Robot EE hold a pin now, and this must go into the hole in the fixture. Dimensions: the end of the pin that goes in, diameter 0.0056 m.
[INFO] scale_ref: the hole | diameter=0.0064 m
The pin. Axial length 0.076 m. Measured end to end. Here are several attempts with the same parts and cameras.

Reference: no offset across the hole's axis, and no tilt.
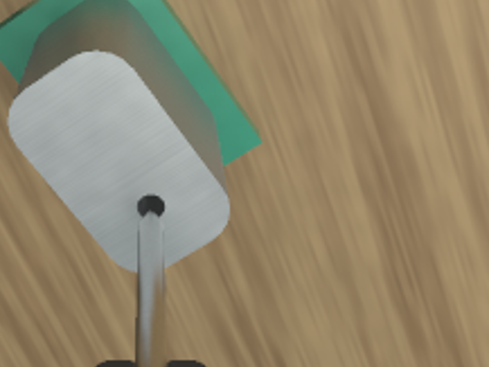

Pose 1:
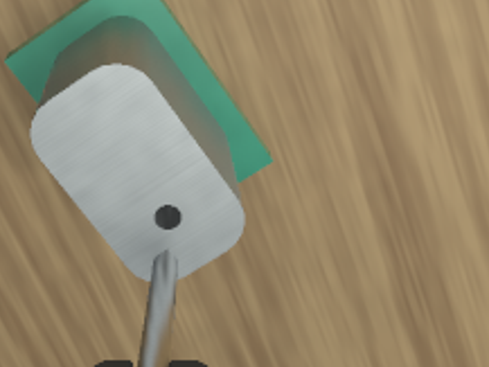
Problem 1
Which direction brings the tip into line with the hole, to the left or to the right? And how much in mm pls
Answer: 0.4 mm right
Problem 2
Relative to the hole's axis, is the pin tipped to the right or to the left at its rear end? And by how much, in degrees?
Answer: 3° left
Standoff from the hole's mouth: 6.4 mm

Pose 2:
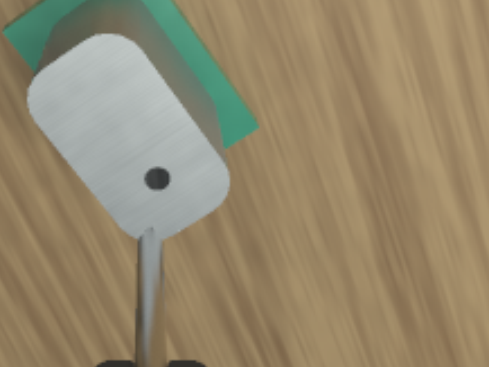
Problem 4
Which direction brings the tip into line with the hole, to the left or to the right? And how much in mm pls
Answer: 1.8 mm right
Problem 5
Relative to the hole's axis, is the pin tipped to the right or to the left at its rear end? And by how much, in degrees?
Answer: 0°
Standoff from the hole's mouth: 21.0 mm

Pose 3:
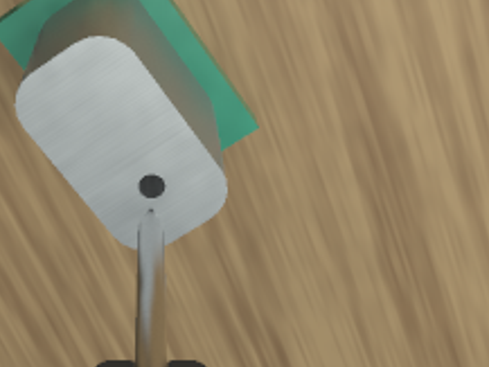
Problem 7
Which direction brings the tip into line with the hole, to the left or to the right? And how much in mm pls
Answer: 0.2 mm right
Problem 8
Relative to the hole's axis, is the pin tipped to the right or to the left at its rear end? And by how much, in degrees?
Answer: 0°
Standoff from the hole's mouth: 11.8 mm

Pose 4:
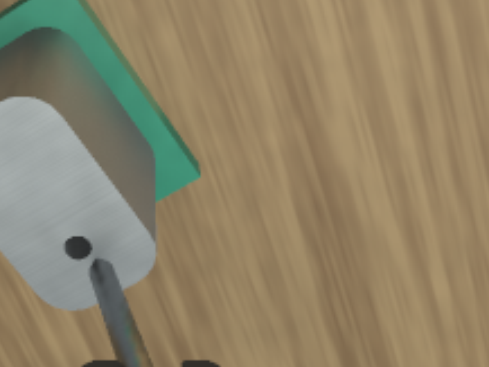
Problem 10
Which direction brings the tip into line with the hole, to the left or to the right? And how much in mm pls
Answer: 4.6 mm left
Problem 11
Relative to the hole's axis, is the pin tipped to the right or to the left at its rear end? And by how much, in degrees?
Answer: 8° right
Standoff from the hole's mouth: 1.6 mm

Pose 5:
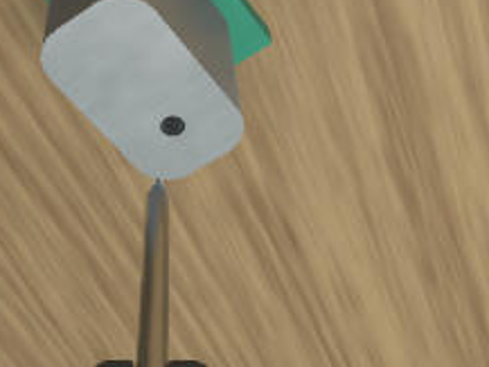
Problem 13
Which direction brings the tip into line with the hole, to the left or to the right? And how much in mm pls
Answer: 3.8 mm right
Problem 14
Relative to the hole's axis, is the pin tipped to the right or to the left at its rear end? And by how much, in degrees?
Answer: 2° left
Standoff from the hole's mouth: 29.3 mm

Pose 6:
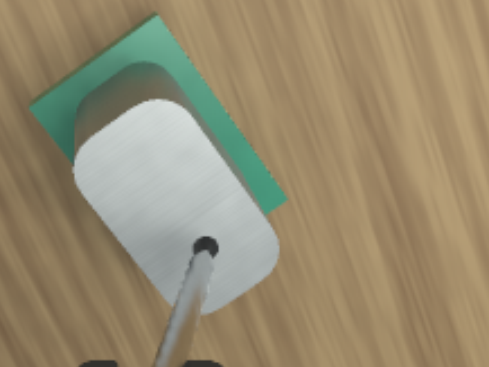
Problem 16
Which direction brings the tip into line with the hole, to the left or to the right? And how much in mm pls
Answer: 0.1 mm right
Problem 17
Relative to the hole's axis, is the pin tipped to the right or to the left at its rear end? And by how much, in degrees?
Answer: 13° left
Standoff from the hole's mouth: 10.4 mm

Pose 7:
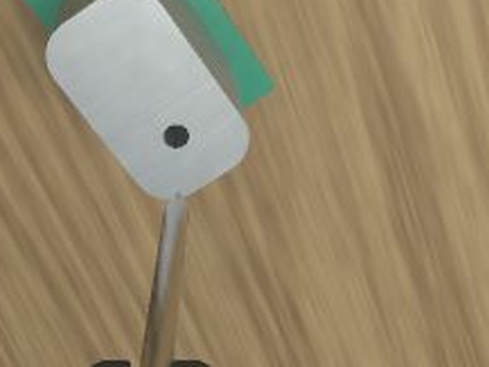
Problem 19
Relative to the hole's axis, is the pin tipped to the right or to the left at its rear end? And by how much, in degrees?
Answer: 6° left
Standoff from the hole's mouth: 24.5 mm
